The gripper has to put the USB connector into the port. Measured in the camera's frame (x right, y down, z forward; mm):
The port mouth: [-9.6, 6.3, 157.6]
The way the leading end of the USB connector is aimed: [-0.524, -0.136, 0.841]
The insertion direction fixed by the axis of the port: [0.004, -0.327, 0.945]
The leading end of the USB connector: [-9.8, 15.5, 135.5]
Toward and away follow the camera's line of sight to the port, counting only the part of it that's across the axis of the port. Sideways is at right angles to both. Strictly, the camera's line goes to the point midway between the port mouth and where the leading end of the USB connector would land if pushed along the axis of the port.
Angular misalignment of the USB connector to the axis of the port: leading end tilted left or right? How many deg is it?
Left, 29.6°

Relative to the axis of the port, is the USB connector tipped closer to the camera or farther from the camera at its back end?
Closer

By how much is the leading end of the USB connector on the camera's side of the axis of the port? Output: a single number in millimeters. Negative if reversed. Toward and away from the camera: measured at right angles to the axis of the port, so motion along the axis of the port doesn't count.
-1.4
